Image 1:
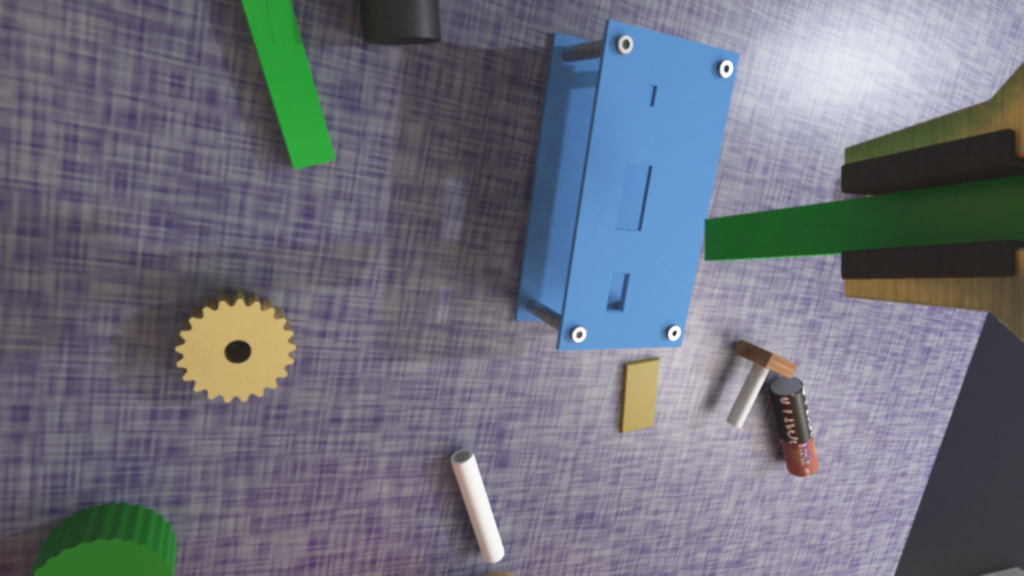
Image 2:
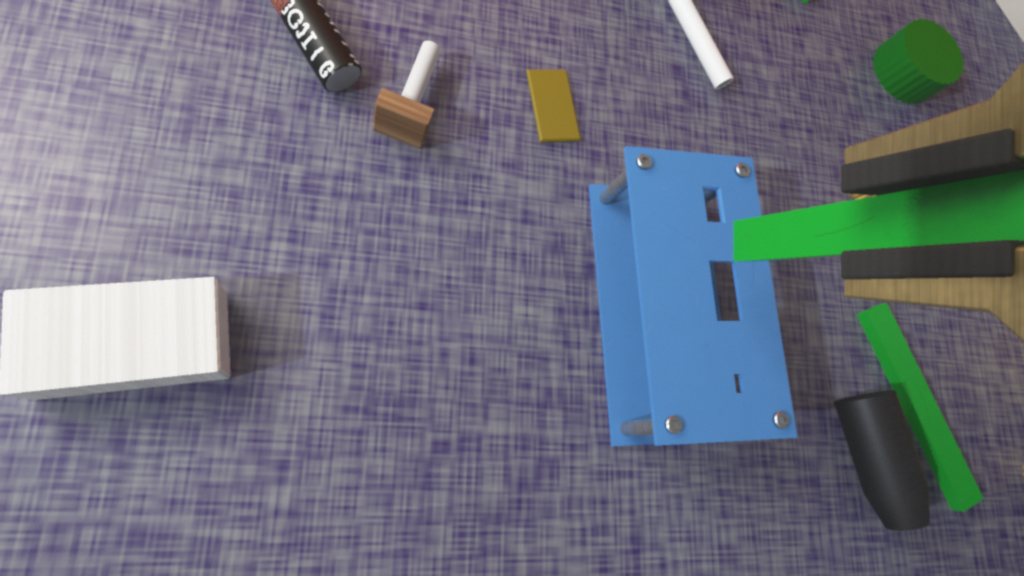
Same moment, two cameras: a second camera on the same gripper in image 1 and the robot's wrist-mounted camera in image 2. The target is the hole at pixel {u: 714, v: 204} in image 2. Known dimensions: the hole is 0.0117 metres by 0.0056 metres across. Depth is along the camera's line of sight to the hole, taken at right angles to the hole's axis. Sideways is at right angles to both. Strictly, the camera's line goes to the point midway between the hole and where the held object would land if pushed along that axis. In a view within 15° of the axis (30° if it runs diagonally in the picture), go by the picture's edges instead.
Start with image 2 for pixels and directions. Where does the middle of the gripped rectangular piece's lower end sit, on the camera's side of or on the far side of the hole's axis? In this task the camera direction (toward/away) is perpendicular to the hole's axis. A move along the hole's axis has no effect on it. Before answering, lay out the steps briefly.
Image 2: tip at [740, 241], hole at [714, 204]
Image 1: tip at [710, 240], hole at [617, 292]
Let g be the gap along the axis, d the offset away from image 2's camera, and s the offset downward in image 2
s ≈ 13.7 mm
In image 2 it looks 0.3 mm out along the axis: 0.65 g + 0.76 d - 0.04 s = 0.3
In image 1 it looks 17.0 mm out along the axis: 0.62 g - 0.53 d - 0.58 s = 17.0
Solving: g = 23.8 mm, d = -19.2 mm
=> Camera's side
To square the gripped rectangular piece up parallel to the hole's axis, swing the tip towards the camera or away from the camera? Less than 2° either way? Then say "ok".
Towards
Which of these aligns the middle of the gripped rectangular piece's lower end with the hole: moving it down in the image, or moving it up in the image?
Up
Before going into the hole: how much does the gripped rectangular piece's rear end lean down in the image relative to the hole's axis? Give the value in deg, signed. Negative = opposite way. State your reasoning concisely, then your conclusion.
Tip at [740, 241]
50 mm back along its center line: [895, 223]
If it were straight, that would be at [891, 162]
The difference has a component of 53.5 px down in the image
At about 4.99 px/mm, that's 53.5 / 4.99 = 10.7 mm
Its rear end leans asin(10.7 / 50) = 12° that way, so its tip points up in the image
=> 12
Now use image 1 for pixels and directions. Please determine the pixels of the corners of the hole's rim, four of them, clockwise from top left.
[613, 274], [628, 274], [621, 310], [607, 310]
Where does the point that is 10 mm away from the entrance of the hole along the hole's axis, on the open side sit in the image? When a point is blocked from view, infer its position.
[637, 301]
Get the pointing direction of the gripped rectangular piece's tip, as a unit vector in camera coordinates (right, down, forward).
[-0.45, 0.00, 0.89]
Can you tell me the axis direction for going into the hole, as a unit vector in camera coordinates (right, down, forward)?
[-0.42, -0.25, 0.87]
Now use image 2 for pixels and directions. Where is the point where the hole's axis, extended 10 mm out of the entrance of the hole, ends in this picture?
[732, 192]
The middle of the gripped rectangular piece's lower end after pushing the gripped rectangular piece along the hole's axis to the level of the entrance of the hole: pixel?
[694, 265]
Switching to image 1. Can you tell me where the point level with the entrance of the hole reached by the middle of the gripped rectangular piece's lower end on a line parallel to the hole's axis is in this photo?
[656, 226]
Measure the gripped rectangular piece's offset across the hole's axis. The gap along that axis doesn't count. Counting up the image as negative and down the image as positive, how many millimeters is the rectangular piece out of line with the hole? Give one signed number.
-23.2 mm
